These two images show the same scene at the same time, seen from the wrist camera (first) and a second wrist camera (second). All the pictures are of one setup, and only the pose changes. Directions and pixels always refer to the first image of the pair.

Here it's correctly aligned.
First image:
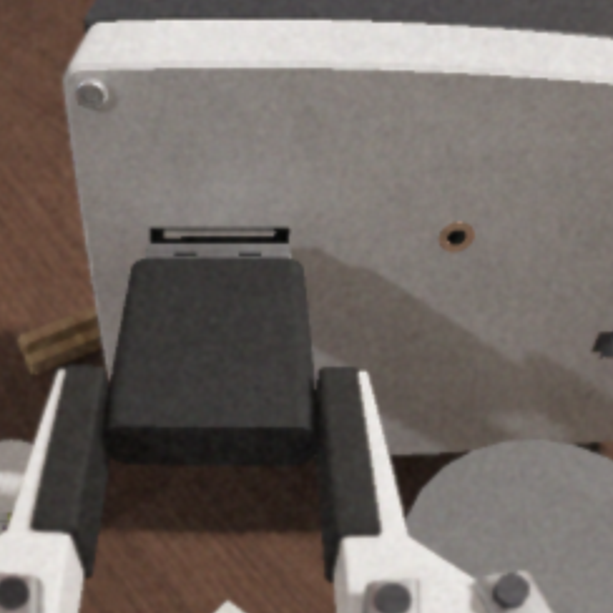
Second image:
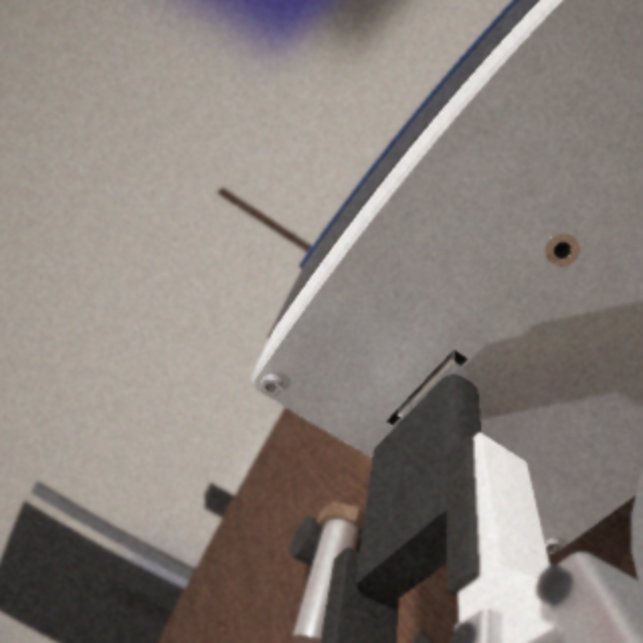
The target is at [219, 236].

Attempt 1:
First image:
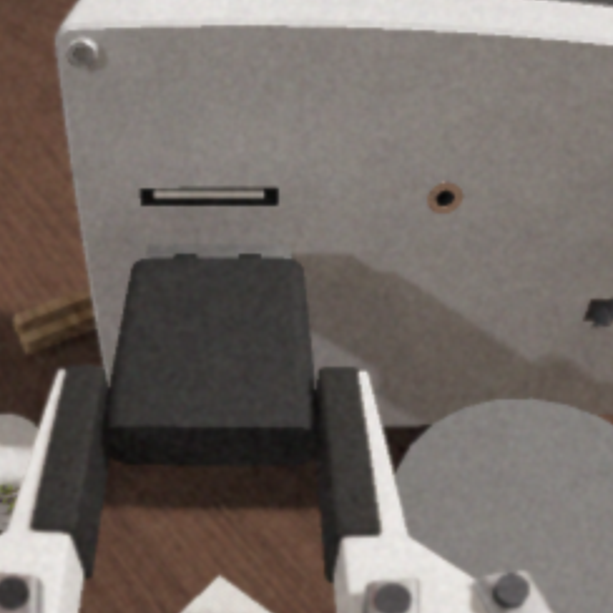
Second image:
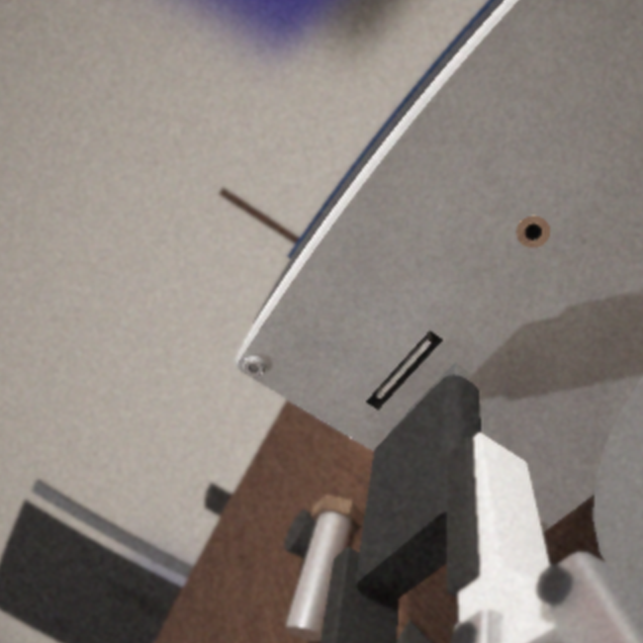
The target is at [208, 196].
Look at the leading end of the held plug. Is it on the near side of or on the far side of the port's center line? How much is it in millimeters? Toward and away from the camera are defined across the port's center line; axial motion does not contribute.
far side, 6.1 mm

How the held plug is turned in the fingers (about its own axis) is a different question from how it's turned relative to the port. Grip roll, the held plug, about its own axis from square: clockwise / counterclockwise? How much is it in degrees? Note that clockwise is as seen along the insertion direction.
0 deg

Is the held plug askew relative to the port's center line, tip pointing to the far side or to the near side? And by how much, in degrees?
0 deg

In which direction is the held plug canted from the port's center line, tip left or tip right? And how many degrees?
0 deg

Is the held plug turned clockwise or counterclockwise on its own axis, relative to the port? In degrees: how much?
0 deg

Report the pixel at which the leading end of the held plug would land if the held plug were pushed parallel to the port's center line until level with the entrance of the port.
[220, 221]

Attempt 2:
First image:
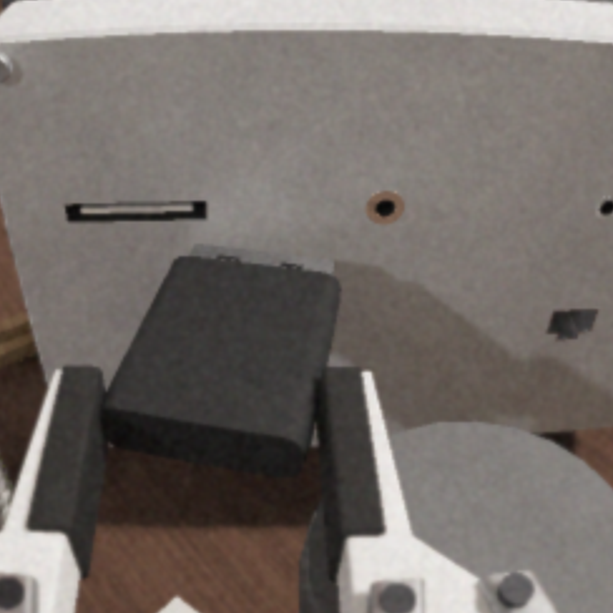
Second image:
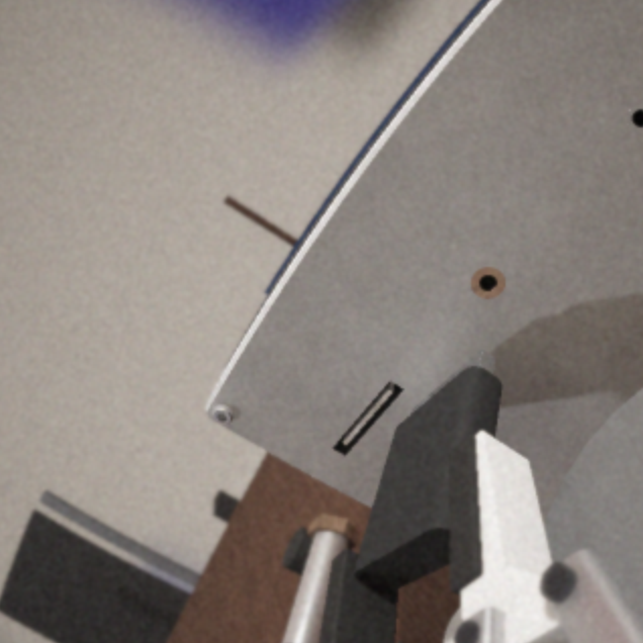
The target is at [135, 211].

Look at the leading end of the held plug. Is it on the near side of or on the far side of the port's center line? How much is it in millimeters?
far side, 5.5 mm

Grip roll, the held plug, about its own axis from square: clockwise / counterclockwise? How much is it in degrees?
counterclockwise, 1 deg

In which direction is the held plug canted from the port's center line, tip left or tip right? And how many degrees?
right, 13 deg

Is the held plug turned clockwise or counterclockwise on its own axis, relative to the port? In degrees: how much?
0 deg

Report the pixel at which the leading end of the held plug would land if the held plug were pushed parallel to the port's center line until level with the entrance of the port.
[263, 245]

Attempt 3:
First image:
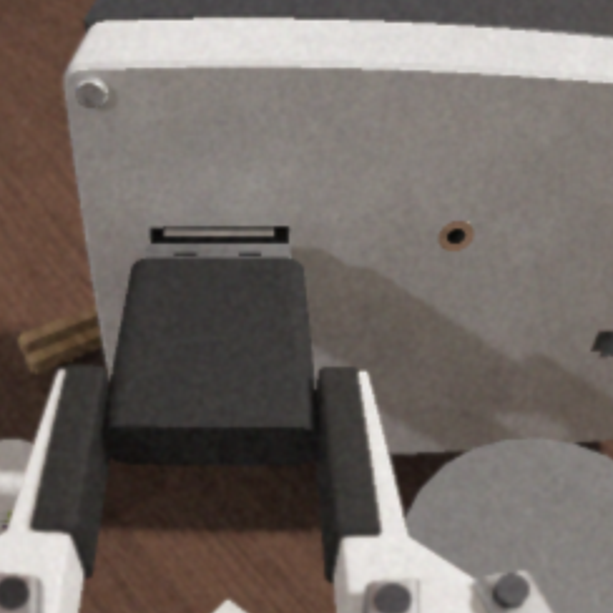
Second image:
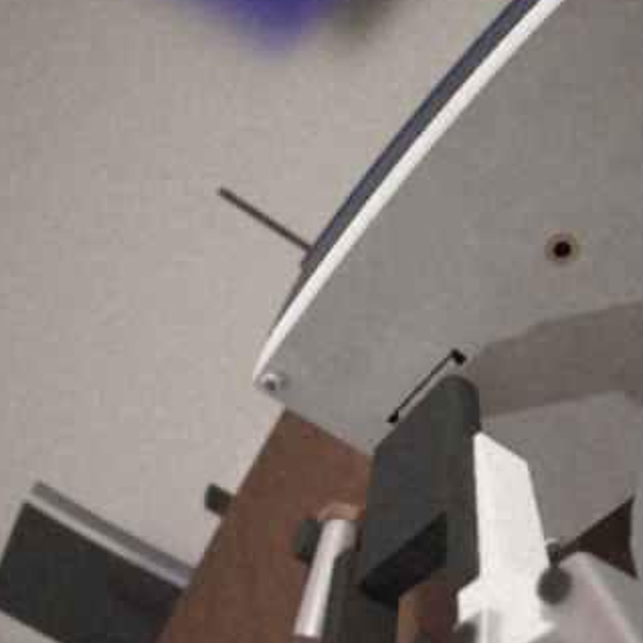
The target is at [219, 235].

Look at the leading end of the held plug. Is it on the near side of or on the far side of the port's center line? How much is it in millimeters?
0.0 mm

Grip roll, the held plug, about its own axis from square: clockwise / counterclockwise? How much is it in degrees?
0 deg

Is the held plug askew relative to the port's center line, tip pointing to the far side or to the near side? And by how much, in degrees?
0 deg

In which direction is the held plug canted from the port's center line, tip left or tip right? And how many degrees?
0 deg

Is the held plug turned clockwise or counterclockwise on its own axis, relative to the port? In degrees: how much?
0 deg

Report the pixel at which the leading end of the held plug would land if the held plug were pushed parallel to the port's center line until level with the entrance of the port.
[219, 235]
